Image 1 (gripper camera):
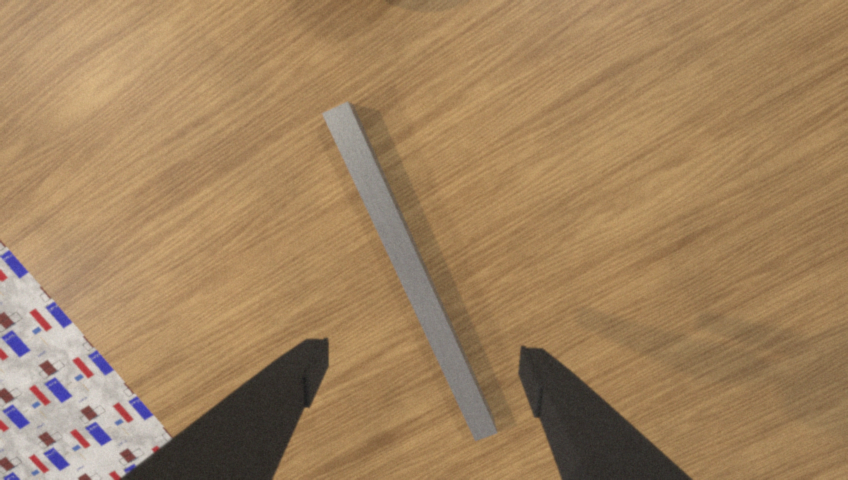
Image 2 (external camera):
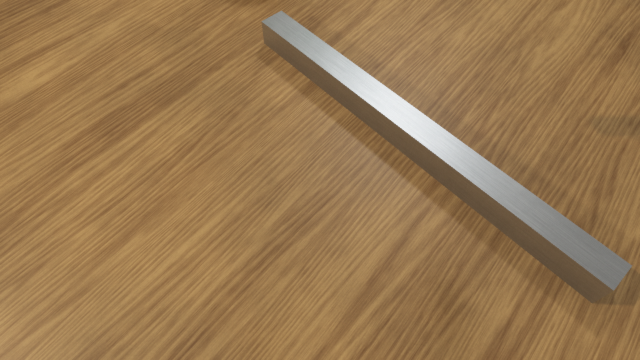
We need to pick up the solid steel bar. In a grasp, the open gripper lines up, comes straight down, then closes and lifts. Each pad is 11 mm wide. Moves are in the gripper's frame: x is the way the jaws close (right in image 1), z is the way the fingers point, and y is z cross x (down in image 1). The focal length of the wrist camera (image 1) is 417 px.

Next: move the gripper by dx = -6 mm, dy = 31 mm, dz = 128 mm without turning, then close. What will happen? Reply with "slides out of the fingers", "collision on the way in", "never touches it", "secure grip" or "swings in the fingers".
swings in the fingers

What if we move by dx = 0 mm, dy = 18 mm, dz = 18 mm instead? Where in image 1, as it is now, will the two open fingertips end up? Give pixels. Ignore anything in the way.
(340, 368) and (506, 375)

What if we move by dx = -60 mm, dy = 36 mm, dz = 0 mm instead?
(173, 431) and (351, 438)

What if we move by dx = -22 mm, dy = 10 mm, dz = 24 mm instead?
(292, 343) and (453, 350)

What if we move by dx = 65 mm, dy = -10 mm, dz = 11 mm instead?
(508, 321) and (689, 328)
